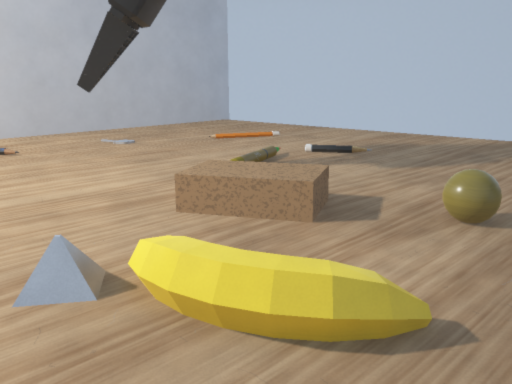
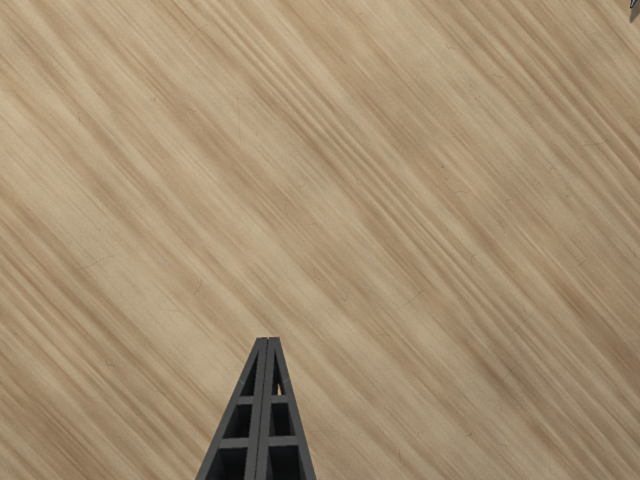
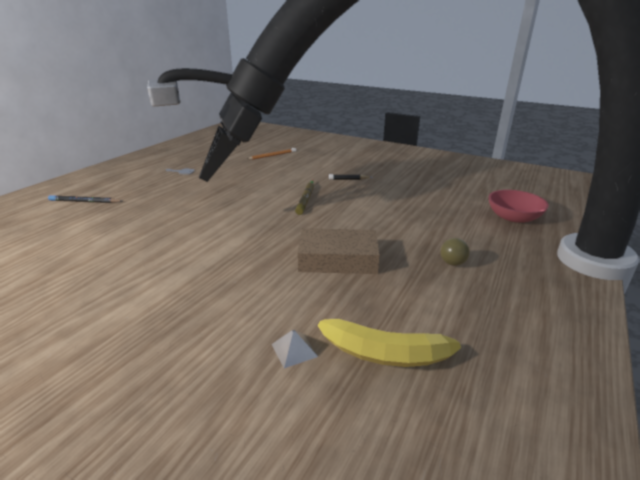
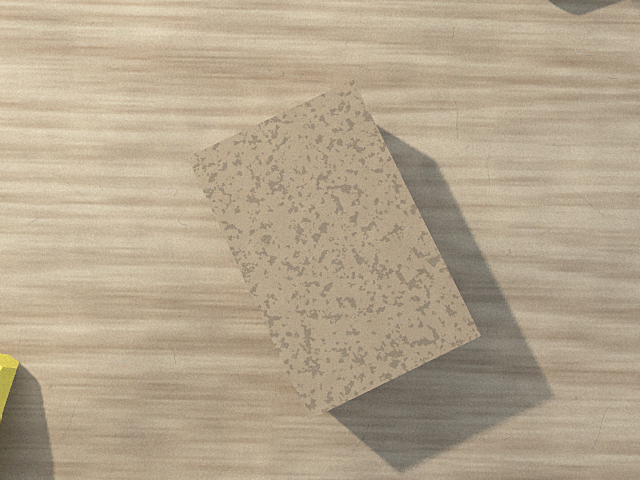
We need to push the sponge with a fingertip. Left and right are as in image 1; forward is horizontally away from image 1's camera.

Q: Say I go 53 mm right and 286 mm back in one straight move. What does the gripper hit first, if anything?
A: Nothing
